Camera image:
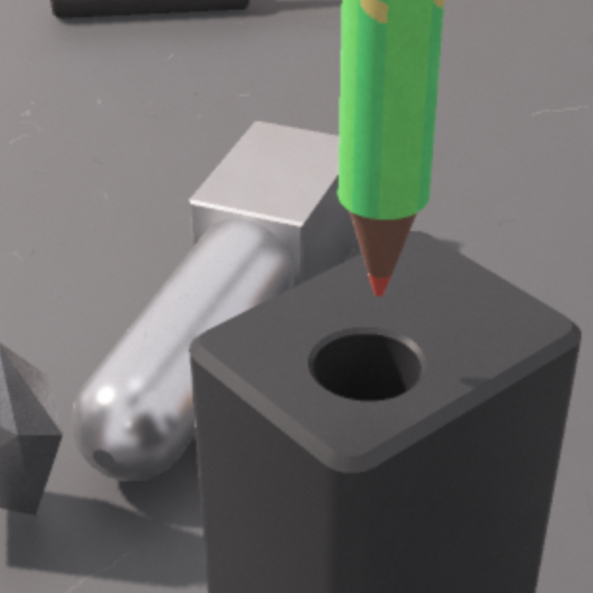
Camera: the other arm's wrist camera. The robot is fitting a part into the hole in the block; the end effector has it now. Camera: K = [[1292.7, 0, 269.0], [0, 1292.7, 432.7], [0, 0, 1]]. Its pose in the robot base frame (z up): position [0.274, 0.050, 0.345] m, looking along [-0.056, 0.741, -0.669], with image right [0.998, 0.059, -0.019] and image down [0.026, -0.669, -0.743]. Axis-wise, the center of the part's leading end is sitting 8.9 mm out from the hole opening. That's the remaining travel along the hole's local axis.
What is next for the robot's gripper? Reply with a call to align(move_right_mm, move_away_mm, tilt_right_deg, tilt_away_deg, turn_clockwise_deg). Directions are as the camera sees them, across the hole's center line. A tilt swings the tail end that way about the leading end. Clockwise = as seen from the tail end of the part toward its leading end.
align(-1.0, -0.5, 0, 0, 0)
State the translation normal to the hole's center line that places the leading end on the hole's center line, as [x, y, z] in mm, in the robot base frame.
[-1.0, -0.4, 0.0]
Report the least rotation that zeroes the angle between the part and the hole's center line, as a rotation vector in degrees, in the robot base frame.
[0, 0, 0]
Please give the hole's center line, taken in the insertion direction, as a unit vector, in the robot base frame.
[0.00, 0.00, -1.00]
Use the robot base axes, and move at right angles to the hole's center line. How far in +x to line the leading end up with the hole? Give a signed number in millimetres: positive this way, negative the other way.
-1.0
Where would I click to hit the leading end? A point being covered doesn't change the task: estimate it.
(379, 294)
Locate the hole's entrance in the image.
(367, 362)
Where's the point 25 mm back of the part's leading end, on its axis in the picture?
(389, 71)
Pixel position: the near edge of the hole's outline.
(365, 397)
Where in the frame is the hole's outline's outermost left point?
(313, 360)
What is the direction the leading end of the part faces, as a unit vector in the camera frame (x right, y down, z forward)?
[0.02, 0.74, 0.67]
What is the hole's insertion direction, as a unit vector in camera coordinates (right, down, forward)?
[0.02, 0.74, 0.67]
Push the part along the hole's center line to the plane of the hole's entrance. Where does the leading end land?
(376, 360)
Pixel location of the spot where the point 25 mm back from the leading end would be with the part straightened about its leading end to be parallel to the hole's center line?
(389, 71)
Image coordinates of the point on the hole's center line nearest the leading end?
(369, 296)
